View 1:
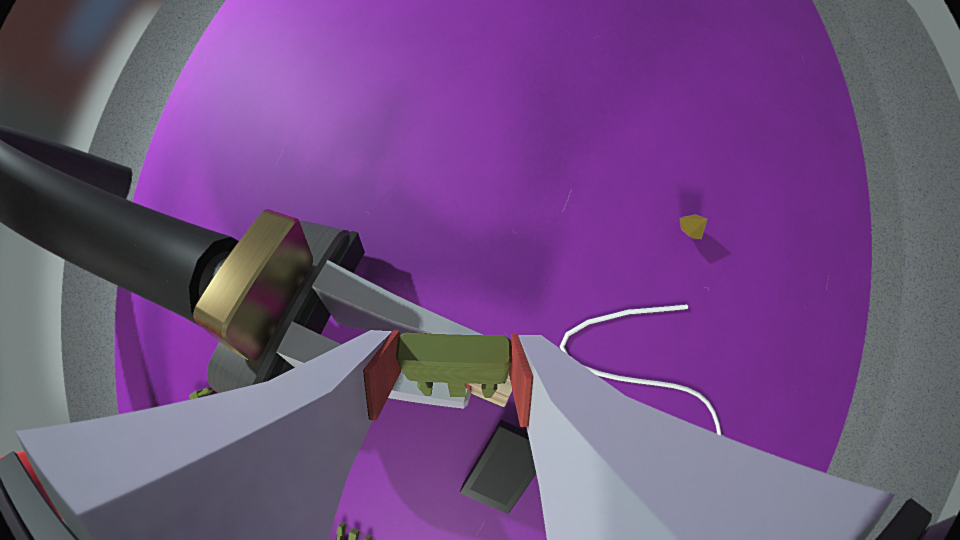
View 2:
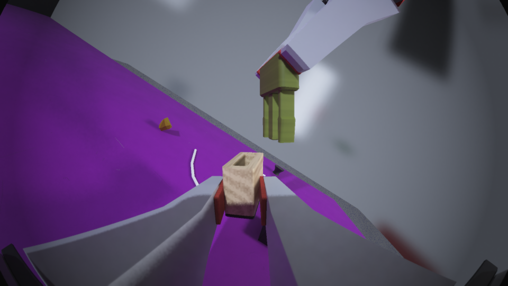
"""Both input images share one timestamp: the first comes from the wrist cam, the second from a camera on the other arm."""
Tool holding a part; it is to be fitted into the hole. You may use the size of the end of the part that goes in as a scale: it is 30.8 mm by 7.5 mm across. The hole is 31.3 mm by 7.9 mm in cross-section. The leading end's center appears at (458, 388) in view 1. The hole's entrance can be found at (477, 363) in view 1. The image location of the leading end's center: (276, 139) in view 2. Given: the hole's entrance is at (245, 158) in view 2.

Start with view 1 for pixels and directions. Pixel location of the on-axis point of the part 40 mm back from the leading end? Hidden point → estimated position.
(454, 353)

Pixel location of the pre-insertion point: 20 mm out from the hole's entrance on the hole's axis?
(478, 347)

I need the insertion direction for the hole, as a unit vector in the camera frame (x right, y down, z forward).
[-0.03, 0.59, 0.81]

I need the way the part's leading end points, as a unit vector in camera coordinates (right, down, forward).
[-0.03, 0.59, 0.81]

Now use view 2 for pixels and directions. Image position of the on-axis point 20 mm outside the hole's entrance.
(245, 123)

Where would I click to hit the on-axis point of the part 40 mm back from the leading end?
(276, 67)

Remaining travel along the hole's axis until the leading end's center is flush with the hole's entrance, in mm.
12 mm

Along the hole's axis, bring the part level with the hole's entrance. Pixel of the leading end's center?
(276, 160)

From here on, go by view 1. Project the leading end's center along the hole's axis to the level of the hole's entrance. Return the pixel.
(458, 395)

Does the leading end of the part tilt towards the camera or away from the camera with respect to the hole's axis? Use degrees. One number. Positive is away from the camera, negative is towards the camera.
0

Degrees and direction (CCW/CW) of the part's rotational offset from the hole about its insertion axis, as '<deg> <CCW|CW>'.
23 CCW

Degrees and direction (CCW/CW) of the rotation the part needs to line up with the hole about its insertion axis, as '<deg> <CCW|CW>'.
23 CW

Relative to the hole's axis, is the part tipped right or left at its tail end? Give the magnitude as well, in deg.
0°

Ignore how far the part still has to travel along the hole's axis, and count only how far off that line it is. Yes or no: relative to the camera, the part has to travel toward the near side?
No

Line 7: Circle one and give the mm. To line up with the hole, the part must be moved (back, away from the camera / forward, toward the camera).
Back, away from the camera, 15 mm
